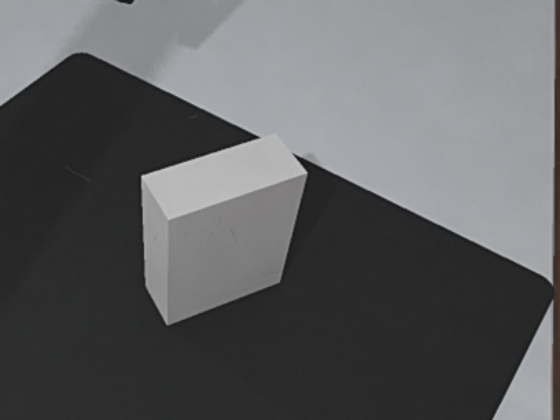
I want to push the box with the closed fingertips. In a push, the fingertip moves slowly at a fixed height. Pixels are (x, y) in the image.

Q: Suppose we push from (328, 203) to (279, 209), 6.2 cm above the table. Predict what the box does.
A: It slides along with almost no turn.
